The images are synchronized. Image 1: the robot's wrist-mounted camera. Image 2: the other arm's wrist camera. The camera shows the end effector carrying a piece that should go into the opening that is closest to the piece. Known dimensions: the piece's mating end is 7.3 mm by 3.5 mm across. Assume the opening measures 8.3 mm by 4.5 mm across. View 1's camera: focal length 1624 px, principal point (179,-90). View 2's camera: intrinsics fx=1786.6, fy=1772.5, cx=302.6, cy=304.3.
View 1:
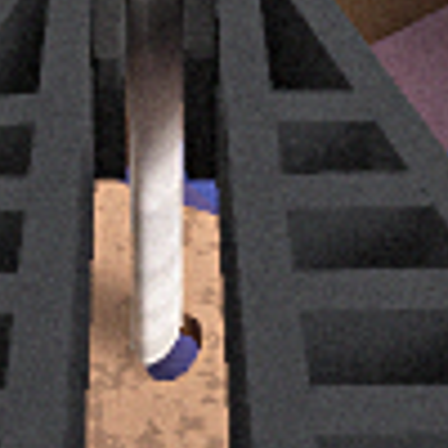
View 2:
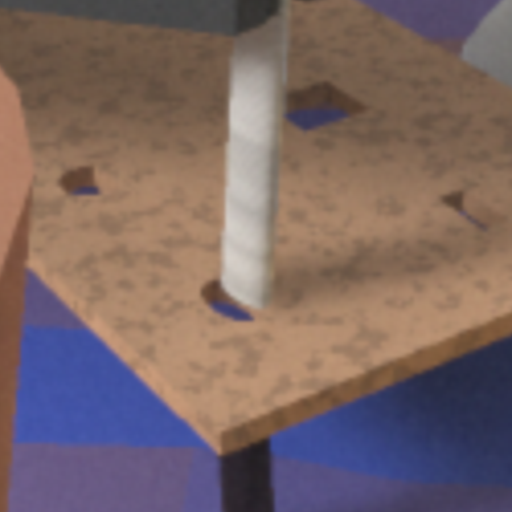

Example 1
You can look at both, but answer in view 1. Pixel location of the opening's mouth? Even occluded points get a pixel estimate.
(173,347)

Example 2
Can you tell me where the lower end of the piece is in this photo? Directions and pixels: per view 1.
(157,335)

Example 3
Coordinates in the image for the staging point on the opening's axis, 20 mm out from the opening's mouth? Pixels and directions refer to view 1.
(199,178)

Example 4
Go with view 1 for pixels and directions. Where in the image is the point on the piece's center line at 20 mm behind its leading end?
(155,157)

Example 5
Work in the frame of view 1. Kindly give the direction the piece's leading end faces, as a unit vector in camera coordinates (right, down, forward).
[0.00, 0.86, 0.51]

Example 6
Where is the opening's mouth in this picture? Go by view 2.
(230,300)

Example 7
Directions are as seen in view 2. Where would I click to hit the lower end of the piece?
(246,291)

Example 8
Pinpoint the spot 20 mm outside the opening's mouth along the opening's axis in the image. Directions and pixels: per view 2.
(218,117)

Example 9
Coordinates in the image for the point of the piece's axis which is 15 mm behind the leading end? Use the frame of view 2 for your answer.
(254,151)

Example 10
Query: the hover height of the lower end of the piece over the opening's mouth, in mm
1

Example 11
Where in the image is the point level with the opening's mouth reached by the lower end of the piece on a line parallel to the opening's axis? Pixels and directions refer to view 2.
(246,295)

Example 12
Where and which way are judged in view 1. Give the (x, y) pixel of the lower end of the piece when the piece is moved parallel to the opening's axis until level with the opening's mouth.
(156,339)

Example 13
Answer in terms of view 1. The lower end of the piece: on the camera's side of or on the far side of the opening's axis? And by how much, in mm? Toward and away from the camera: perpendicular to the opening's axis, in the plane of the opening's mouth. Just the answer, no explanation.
1 mm to the far side

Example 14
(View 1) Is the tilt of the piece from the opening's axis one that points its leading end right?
Yes

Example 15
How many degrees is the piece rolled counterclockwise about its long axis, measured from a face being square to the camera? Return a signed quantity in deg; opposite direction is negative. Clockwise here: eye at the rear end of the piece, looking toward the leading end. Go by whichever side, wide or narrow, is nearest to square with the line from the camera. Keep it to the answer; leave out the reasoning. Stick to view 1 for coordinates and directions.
-22

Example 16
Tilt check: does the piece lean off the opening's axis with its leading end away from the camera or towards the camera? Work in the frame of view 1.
Towards

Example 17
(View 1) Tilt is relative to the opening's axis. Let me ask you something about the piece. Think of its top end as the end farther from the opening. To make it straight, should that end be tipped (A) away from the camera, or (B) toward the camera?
B

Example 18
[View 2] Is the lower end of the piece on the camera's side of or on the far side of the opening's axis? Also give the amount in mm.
1 mm to the far side

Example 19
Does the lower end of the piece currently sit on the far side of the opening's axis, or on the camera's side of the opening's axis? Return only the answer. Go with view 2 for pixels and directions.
Far side

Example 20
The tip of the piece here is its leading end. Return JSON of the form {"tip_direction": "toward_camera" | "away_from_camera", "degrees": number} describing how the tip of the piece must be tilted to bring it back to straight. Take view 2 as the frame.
{"tip_direction": "away_from_camera", "degrees": 3}

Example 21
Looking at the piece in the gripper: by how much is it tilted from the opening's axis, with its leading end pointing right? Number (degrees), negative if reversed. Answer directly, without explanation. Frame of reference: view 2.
-6

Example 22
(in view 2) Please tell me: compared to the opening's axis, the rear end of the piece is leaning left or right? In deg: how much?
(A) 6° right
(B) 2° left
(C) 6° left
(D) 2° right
A
